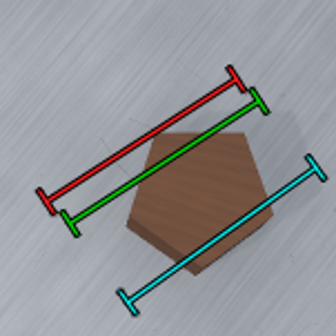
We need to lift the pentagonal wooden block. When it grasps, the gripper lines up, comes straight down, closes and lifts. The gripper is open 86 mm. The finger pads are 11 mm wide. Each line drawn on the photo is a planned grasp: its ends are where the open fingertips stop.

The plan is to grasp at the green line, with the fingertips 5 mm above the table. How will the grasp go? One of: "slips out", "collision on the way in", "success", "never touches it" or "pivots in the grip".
slips out
